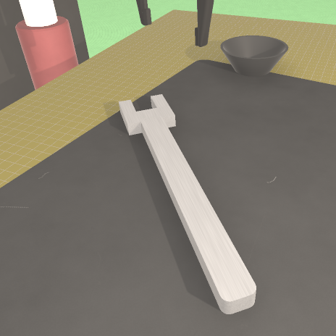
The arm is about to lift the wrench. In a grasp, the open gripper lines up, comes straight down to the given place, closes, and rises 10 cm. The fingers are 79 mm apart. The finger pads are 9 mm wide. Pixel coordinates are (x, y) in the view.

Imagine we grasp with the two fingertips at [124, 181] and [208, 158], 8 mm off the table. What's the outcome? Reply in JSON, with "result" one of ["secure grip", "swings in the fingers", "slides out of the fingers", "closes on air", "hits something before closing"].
{"result": "secure grip"}
